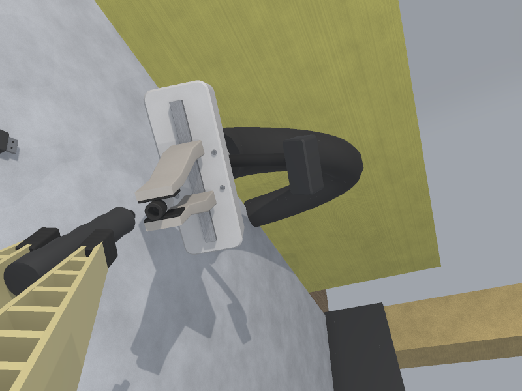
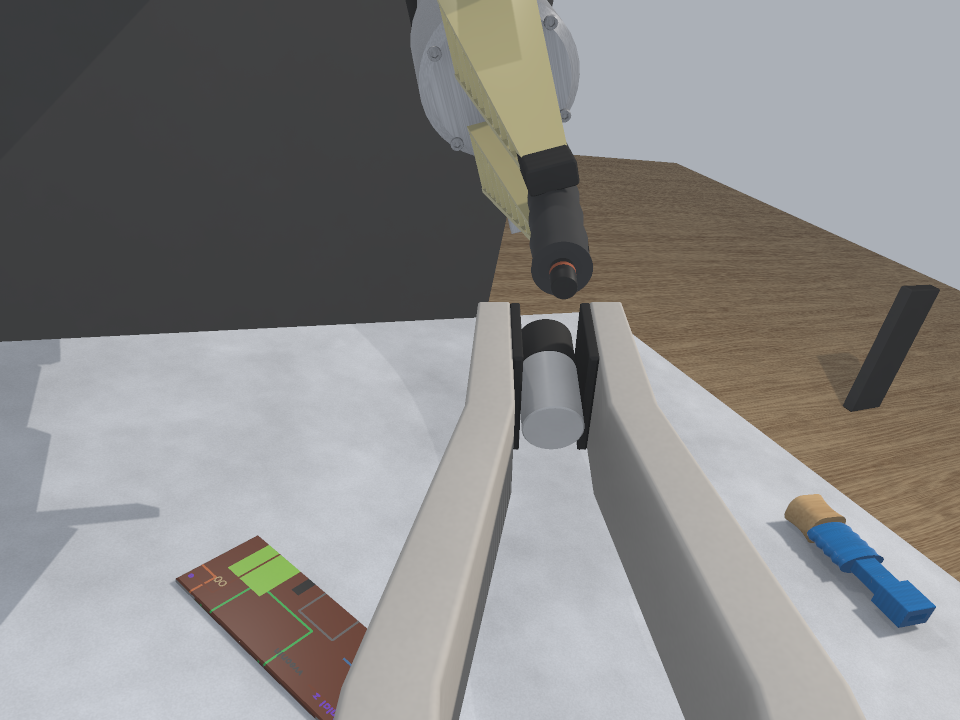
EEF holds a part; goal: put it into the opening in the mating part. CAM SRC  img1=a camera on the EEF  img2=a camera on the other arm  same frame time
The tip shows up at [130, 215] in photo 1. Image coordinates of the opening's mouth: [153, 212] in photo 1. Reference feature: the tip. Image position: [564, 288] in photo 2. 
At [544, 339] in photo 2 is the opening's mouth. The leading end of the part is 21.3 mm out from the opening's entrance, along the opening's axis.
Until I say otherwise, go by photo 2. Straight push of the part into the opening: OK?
No. Tilt the part's rear end 6 degrees closer to the camera, pivoting on its tip. Shift the part 5 mm left and 4 mm closer to the camera. Then slide it straight in.

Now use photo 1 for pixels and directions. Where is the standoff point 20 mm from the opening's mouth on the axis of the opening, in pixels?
[140, 223]

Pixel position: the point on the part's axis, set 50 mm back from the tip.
[61, 257]

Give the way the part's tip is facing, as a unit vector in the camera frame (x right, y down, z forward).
[0.10, -0.25, 0.96]

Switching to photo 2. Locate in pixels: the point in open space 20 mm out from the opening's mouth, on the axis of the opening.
[538, 279]

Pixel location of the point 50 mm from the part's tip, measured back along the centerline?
[552, 194]

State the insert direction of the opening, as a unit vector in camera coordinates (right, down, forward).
[0.00, 0.66, -0.75]

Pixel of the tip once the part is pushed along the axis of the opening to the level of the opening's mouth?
[573, 351]

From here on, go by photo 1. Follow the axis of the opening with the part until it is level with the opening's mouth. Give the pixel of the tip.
[145, 203]

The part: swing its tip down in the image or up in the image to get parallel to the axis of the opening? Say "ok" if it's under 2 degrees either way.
ok

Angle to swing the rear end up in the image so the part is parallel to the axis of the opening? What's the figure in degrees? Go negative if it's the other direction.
-1
